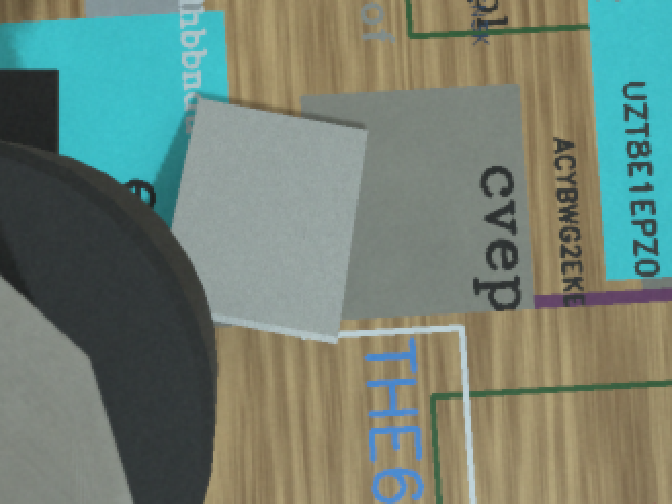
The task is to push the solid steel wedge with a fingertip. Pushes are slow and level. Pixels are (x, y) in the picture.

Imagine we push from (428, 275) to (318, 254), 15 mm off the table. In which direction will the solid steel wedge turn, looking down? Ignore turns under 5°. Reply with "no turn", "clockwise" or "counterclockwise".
no turn
